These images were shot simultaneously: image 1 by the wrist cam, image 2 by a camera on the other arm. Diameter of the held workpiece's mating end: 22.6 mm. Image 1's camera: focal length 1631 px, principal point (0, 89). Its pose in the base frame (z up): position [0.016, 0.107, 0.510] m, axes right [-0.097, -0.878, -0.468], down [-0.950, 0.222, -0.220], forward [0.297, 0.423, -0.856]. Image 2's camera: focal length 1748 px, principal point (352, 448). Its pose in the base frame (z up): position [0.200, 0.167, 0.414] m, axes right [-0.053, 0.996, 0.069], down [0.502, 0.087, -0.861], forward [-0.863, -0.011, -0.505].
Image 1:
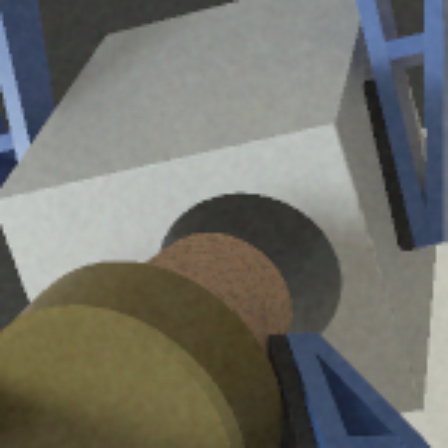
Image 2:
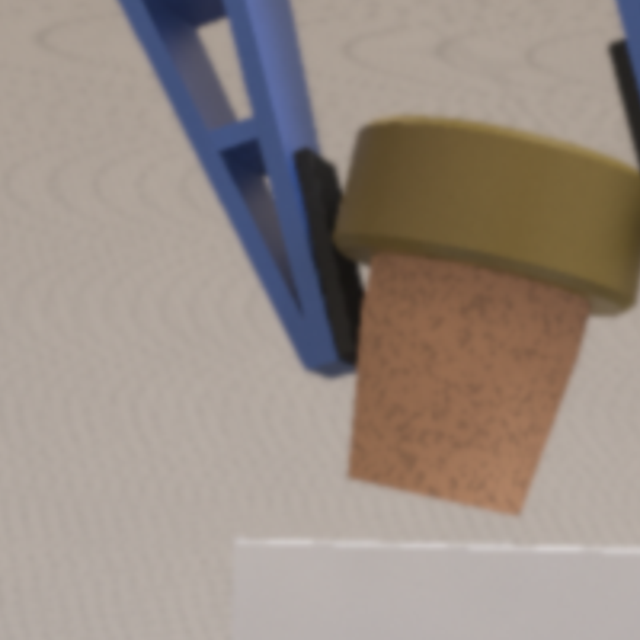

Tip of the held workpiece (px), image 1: (221, 299)
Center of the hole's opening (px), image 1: (248, 277)
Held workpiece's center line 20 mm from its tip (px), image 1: (158, 376)
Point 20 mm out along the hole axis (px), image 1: (223, 356)
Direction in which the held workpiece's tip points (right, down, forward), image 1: [0.47, -0.33, 0.82]
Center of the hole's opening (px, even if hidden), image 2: (406, 547)
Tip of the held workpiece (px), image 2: (433, 497)
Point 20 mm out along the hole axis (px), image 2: (410, 352)
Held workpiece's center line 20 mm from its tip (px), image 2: (476, 305)
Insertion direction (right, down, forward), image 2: [-0.02, 1.00, -0.07]
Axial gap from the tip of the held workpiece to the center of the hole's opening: 5.2 mm
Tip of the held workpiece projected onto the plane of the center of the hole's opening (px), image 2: (432, 547)
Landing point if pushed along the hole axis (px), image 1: (227, 281)

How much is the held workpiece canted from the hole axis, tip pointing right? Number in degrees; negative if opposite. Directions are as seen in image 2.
-11

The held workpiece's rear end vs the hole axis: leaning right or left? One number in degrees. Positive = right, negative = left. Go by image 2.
+11

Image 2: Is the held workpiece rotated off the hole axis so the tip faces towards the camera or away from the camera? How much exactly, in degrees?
3° away

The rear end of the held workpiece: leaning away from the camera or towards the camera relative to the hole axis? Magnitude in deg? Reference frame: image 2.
3° towards

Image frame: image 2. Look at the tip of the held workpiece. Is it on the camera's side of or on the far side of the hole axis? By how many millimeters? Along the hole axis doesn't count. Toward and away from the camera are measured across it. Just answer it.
0.0 mm

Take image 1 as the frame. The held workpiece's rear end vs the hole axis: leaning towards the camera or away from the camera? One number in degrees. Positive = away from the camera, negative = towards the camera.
+3

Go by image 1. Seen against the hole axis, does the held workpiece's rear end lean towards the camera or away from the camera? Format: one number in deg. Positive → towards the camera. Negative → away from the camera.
-3

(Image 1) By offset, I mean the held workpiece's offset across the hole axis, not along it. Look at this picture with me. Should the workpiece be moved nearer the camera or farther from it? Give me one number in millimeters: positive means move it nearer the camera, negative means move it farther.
+1.4 mm

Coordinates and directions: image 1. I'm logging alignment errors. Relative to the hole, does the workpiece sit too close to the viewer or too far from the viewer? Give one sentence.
It sits too far from the viewer.
